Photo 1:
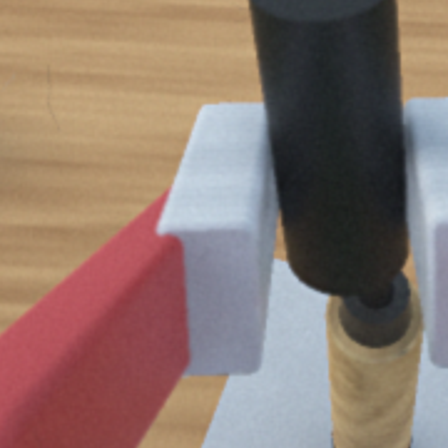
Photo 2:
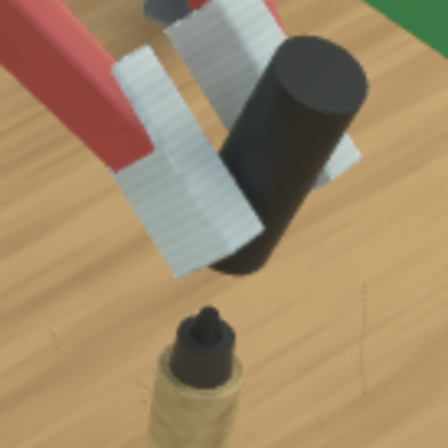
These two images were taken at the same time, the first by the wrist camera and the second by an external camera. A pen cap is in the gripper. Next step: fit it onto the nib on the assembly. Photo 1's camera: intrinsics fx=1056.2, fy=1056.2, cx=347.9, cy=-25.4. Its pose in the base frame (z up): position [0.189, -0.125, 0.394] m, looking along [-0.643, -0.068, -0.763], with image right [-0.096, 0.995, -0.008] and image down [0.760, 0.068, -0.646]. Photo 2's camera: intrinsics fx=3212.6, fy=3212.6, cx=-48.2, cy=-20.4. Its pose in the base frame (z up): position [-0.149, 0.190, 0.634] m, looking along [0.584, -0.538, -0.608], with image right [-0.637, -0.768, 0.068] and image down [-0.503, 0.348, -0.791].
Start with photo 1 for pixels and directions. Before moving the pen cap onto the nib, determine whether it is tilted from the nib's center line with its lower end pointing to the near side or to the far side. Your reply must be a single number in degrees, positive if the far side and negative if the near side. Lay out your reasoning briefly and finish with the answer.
If it were straight, the pen cap would be seen about 26° from end-on
It's seen about 41° from end-on
Its upper end leans 41 - 26 = 15° to the far side, so its lower end points to the near side
=> -15
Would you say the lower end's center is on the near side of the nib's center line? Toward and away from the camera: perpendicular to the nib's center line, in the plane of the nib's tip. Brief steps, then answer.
Photo 1: lower end at (348, 247), nib at (376, 276)
Photo 2: lower end at (224, 238), nib at (209, 312)
Let g be the gap along the axis, d the offset away from photo 1's camera, and s the offset to the right in photo 1
s ≈ -4.0 mm
In photo 1 it looks 3.5 mm out along the axis: 0.41 g + 0.91 d + 0.03 s = 3.5
In photo 2 it looks 13.3 mm out along the axis: 0.73 g - 0.4 d - 0.55 s = 13.3
Solving: g = 13.9 mm, d = -2.3 mm
=> yes
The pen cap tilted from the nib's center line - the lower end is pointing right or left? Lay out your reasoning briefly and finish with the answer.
Lower end at (348, 247)
30 mm back along its center line: (331, 77)
If it were straight, that would be at (345, 129)
The difference has a component of 16.4 px left
At about 8.54 px/mm, that's 16.4 / 8.54 = 1.9 mm
Its upper end leans asin(1.9 / 30) = 4° that way, so its lower end points right
=> right
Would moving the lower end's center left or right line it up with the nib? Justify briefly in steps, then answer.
Lower end at (348, 247), nib at (376, 276)
Gap along the axis ≈ 13.8 mm
Pushed straight on, it lands at (348, 290)
Its miss has a component of 27.5 px left
Scale that way ≈ 6.82 px/mm
Offset = 27.5 / 6.82 = 4.0 mm
=> right
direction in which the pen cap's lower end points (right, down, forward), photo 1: [0.07, 0.82, 0.56]
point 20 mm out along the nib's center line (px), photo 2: (223, 228)
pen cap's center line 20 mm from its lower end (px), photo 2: (266, 167)
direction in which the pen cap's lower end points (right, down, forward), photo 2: [-0.30, 0.66, 0.69]
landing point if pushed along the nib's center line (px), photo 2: (215, 295)
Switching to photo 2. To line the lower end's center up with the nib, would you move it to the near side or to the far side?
near side
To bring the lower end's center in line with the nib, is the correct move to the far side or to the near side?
near side
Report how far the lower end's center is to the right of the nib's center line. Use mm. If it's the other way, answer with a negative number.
0.5
